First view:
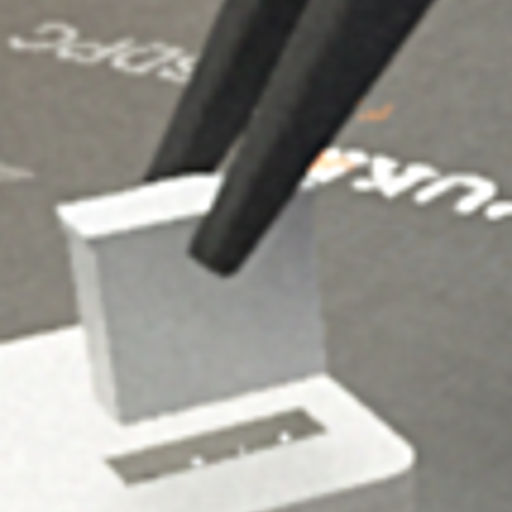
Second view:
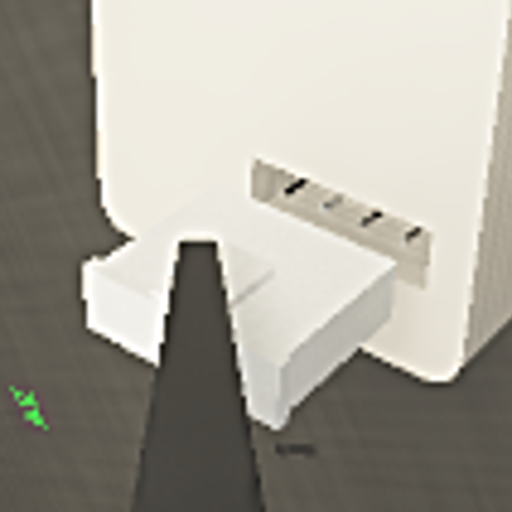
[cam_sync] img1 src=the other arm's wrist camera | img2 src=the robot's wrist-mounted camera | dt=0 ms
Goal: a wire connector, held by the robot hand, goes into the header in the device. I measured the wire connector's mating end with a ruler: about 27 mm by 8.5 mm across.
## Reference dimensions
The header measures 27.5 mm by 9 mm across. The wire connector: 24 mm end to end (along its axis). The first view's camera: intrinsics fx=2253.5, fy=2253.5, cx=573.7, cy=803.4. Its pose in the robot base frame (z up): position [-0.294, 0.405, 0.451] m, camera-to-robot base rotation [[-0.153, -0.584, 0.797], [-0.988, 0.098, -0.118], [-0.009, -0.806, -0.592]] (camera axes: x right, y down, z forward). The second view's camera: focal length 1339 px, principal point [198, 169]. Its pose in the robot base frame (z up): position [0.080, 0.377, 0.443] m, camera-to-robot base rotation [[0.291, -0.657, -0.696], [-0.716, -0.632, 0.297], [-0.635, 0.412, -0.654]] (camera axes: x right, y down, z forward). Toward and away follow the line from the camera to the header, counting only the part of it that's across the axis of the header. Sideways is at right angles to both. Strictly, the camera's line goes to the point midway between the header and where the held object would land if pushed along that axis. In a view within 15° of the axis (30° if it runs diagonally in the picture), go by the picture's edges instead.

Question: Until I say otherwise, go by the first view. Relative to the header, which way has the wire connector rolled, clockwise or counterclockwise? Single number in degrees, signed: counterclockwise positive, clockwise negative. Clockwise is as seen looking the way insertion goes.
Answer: 0

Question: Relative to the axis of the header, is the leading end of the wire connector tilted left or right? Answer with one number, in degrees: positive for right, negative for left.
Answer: 0

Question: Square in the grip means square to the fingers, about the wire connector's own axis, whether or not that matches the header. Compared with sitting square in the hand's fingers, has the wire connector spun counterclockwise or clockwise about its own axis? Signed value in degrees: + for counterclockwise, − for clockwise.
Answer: 0
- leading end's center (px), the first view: [210, 390]
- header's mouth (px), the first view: [217, 445]
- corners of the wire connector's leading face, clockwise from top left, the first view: [93, 403], [296, 352], [326, 377], [119, 430]
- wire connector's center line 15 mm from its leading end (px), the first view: [197, 273]
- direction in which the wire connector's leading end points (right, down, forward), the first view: [0.01, 0.81, 0.59]
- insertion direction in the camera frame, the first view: [0.01, 0.81, 0.59]
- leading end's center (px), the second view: [303, 248]
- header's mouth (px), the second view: [336, 222]
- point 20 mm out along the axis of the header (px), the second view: [241, 295]
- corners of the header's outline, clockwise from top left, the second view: [252, 157], [432, 232], [425, 291], [251, 213]
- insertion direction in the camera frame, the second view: [0.63, -0.41, 0.65]
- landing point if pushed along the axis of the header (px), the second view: [336, 222]
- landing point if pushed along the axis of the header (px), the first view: [217, 445]
